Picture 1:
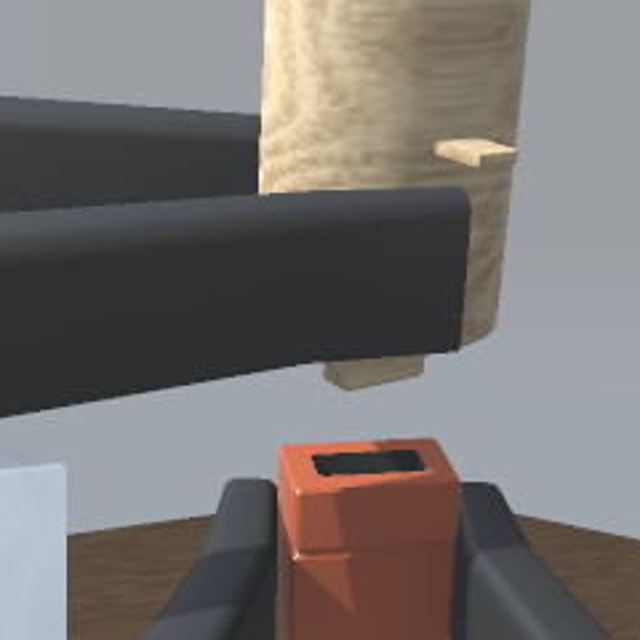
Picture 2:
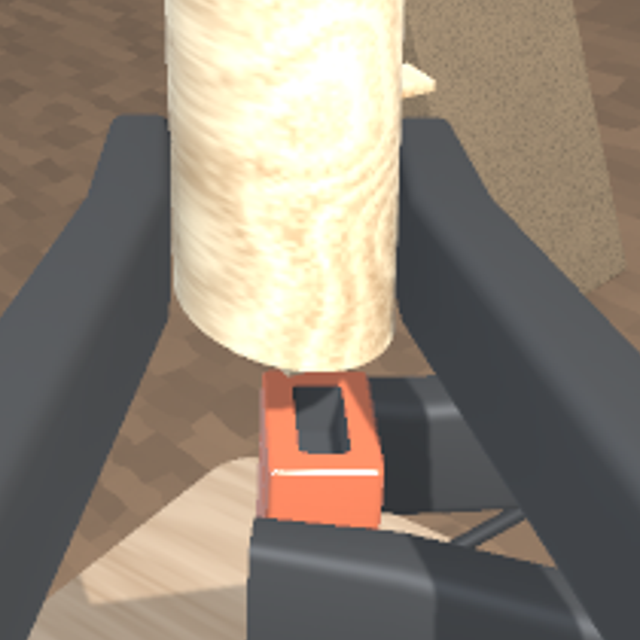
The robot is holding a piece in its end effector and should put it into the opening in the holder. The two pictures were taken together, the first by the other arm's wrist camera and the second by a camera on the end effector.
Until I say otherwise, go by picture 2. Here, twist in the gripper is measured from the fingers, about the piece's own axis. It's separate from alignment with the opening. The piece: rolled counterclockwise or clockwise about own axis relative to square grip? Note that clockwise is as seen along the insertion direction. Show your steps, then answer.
Across its tip, its midline runs from (264, 353) to (298, 343)
Square in the fingers, that would run from (262, 348) to (301, 347)
So it's rolled about 26° counterclockwise
Answer: counterclockwise

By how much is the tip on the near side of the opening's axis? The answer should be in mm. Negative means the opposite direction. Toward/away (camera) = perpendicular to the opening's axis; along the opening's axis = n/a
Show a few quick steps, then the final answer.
Picture 2: tip at (281, 348), opening at (321, 418)
Picture 1: tip at (373, 377), opening at (368, 462)
Let g be the gap along the axis, d the offset away from picture 2's camera, and s the offset to the right in picture 2
s ≈ -4.8 mm
In picture 2 it looks 7.3 mm out along the axis: 0.81 g + 0.58 d + 0.01 s = 7.3
In picture 1 it looks 0.0 mm across the axis (right is positive): 0.99 d + 0.14 s = 0.0
Solving: g = 8.6 mm, d = 0.7 mm
Answer: -0.7

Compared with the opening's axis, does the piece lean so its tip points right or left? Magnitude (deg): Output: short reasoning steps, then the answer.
Tip at (281, 348)
30 mm back along its center line: (281, 100)
If it were straight, that would be at (293, 103)
The difference has a component of 12.2 px left
At about 9.71 px/mm, that's 12.2 / 9.71 = 1.3 mm
Its back end leans asin(1.3 / 30) = 2° that way, so its tip points right
Answer: 2 deg right

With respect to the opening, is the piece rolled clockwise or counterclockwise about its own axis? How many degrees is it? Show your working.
Across its tip, its midline runs from (264, 353) to (298, 343)
Matched to the opening, that would run from (262, 348) to (301, 347)
So it's rolled about 26° counterclockwise
Answer: 26 deg counterclockwise

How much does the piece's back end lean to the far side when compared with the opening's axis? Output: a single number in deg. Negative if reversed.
1

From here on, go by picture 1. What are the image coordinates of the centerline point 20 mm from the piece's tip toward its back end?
(386, 208)

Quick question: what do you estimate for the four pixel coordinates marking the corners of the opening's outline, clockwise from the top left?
(309, 454), (416, 449), (427, 471), (318, 476)

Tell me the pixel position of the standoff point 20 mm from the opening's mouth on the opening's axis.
(377, 299)

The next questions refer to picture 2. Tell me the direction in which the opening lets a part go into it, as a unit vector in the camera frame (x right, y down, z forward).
[-0.03, 0.90, 0.44]

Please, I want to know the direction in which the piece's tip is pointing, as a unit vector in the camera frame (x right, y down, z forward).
[0.01, 0.91, 0.42]

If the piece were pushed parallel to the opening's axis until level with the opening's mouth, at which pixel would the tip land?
(278, 412)

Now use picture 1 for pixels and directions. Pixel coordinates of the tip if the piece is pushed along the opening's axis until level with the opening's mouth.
(369, 444)

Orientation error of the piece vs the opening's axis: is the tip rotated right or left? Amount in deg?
1 deg left
